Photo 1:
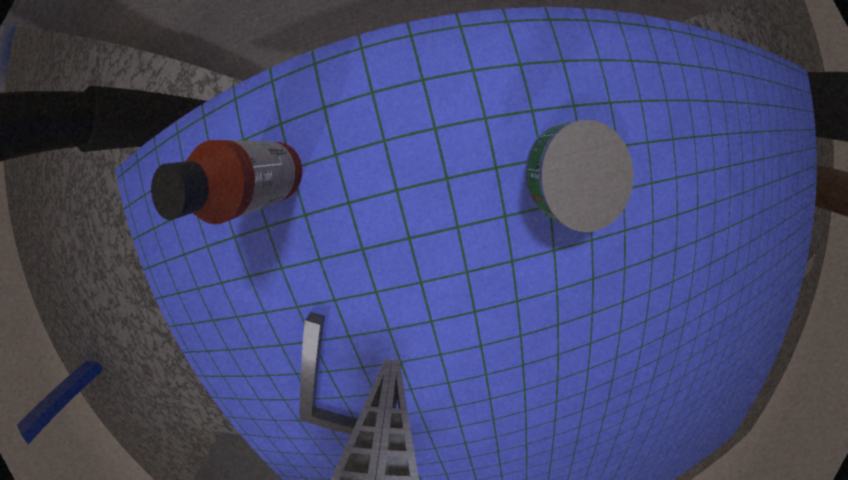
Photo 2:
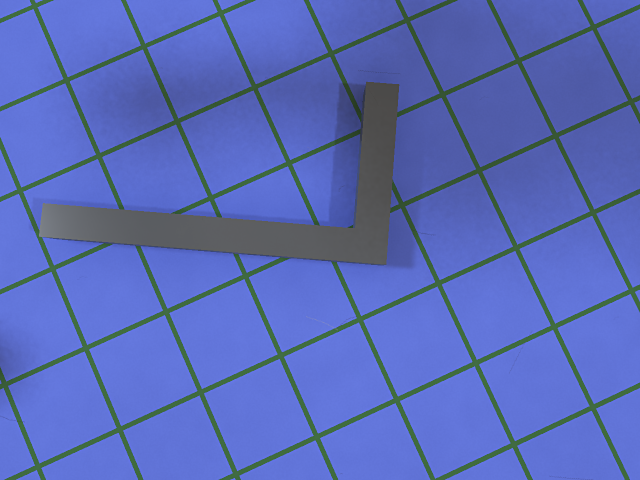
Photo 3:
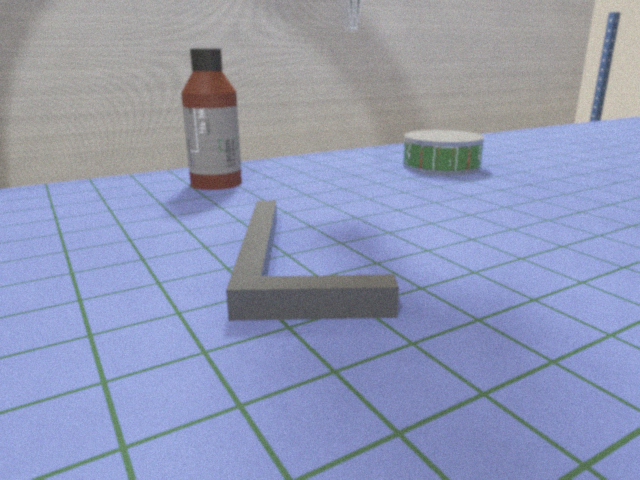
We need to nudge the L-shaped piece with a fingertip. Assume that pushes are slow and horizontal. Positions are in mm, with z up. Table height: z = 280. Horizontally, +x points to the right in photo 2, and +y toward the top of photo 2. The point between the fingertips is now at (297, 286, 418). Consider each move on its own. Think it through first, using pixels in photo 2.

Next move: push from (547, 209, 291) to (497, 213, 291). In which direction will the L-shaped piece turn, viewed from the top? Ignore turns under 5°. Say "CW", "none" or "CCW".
Center of mass: (265, 212)
Path: (447, 227) to (336, 218)
Looking along the push, its line passes 1 mm left of the center of mass.
That leaves almost no lever to turn it.
Answer: none

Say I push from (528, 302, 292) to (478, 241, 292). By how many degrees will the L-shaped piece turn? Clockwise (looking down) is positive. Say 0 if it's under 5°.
Center of mass: (265, 212)
Path: (404, 25) to (295, 155)
Looking along the push, its line passes 6 mm right of the center of mass.
The fingertip meets that side 56° from head-on, so it slides along it, and the force ends up near the center of mass.
Answer: 0

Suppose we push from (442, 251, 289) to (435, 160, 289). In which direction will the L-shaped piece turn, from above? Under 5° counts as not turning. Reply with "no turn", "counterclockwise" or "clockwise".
Center of mass: (265, 212)
Path: (216, 135) to (197, 336)
Looking along the push, its line passes 25 mm right of the center of mass.
Pushing on the right turns it counterclockwise.
Answer: counterclockwise

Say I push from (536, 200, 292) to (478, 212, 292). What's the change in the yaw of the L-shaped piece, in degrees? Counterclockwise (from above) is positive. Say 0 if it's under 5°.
Center of mass: (265, 212)
Path: (424, 247) to (294, 221)
Looking along the push, its line passes 2 mm left of the center of mass.
That leaves almost no lever to turn it.
Answer: 0

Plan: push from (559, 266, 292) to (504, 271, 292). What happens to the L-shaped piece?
Center of mass: (265, 212)
Path: (472, 101) to (351, 91)
Looking along the push, its line passes 58 mm right of the center of mass.
Pushing on the right turns it counterclockwise.
Answer: It slides, and turns counterclockwise by about 15° (seen from above).
